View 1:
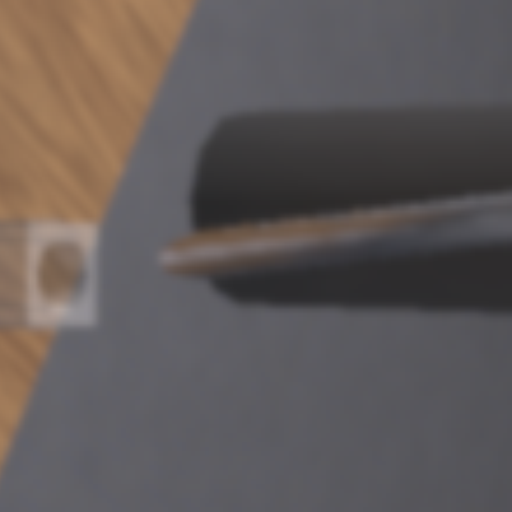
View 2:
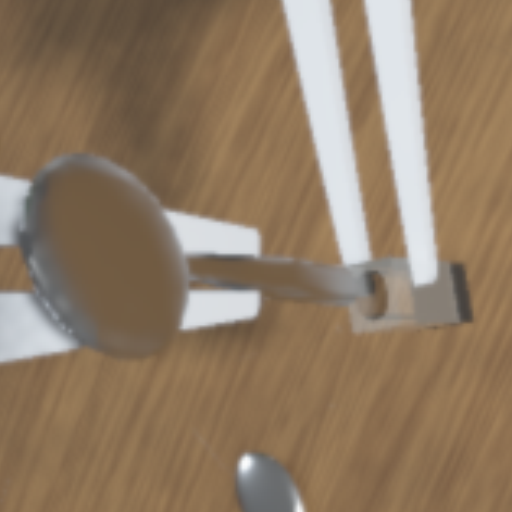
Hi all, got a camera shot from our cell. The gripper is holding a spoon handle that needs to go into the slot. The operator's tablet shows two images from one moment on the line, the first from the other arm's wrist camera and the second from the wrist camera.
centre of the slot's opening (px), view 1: (63, 274)
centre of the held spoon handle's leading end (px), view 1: (171, 259)
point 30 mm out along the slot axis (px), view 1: (312, 277)
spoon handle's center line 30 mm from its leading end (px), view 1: (435, 227)
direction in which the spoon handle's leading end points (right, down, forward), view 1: [-0.93, 0.09, 0.36]
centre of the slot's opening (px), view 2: (371, 295)
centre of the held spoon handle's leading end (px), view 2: (350, 287)
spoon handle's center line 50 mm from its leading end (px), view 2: (253, 275)
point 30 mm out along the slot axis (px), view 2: (308, 294)
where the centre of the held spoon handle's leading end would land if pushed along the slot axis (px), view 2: (377, 288)
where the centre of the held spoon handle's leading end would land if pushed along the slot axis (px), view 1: (57, 258)

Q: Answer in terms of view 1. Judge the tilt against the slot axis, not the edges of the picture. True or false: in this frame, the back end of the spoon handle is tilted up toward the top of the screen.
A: True

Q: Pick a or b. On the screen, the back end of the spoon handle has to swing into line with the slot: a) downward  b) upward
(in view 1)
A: a

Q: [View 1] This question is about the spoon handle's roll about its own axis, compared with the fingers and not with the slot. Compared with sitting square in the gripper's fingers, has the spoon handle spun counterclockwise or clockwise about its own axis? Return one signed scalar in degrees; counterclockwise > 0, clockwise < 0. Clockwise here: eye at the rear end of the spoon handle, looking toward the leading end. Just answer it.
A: 15

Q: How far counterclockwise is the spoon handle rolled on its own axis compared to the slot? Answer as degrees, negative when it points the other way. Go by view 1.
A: 4

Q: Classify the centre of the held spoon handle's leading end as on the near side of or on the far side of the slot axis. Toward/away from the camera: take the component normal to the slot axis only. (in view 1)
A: near side

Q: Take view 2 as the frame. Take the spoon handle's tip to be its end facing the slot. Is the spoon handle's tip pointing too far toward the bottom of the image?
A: Yes
